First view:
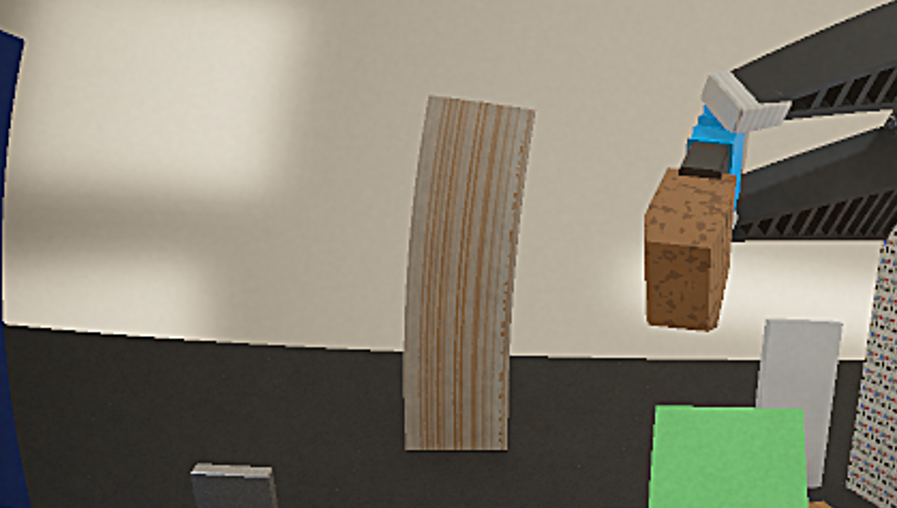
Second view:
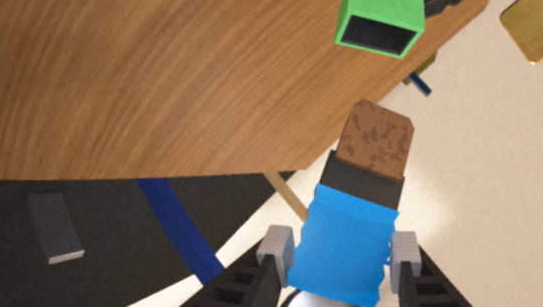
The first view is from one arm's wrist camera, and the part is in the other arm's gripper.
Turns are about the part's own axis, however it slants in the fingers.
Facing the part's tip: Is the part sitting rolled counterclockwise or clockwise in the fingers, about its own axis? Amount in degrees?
counterclockwise, 16°
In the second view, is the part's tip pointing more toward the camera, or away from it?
away
